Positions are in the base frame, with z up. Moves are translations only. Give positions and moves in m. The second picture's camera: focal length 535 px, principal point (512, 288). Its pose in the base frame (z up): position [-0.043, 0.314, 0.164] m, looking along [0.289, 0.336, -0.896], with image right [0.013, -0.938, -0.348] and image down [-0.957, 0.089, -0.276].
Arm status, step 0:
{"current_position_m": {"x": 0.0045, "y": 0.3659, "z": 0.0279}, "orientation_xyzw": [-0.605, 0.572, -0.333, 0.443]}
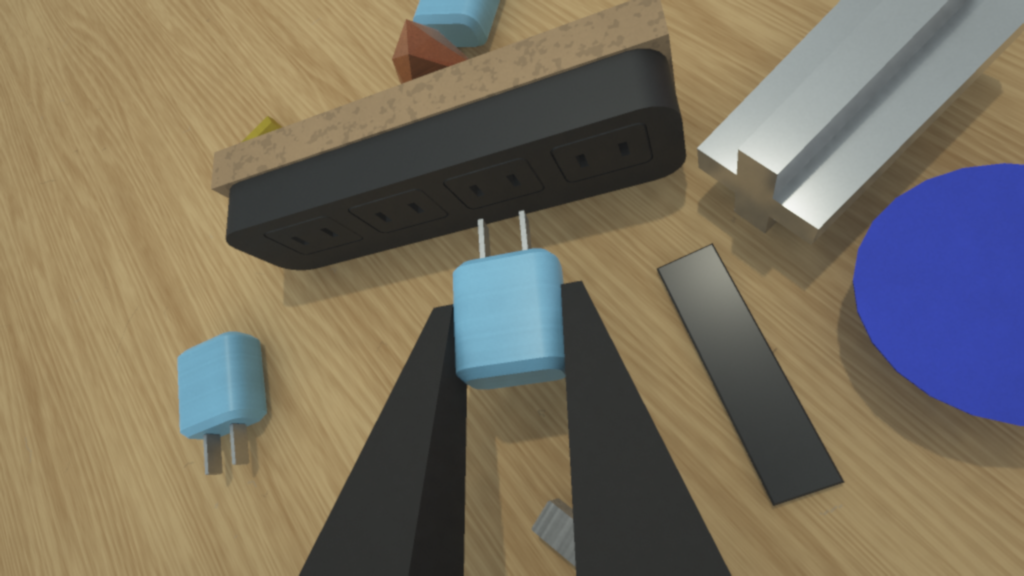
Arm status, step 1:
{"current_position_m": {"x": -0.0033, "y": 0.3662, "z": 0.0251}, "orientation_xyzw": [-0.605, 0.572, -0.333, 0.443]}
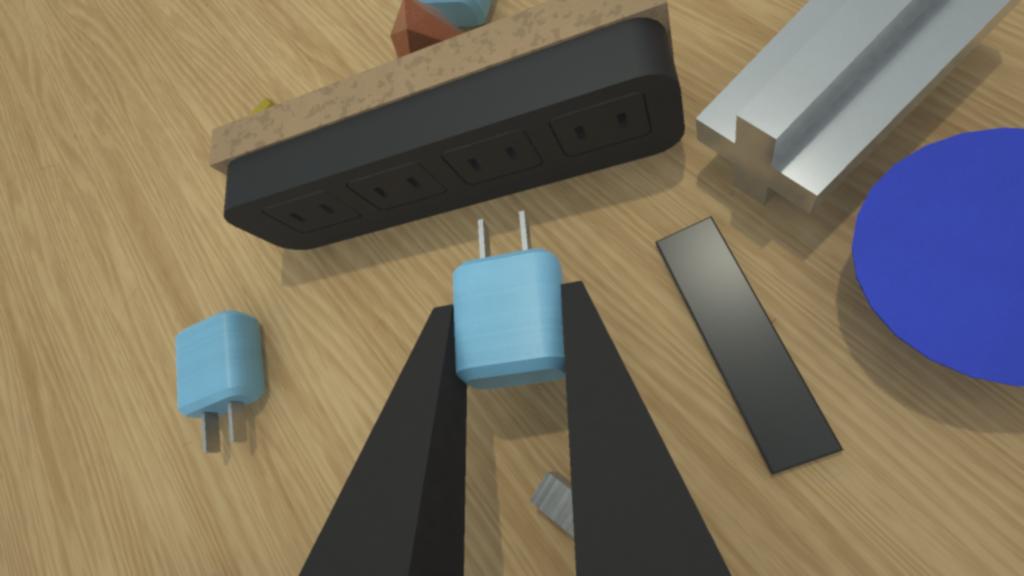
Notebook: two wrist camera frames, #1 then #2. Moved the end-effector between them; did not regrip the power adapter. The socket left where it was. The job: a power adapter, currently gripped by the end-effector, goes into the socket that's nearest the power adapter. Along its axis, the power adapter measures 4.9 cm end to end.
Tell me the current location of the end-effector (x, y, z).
{"x": -0.0033, "y": 0.3662, "z": 0.0251}

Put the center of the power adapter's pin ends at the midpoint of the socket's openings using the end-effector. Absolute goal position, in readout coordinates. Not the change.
{"x": 0.0182, "y": 0.3703, "z": 0.0245}

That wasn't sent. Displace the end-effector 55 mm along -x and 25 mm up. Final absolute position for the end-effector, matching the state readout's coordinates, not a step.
{"x": -0.0583, "y": 0.3662, "z": 0.0501}
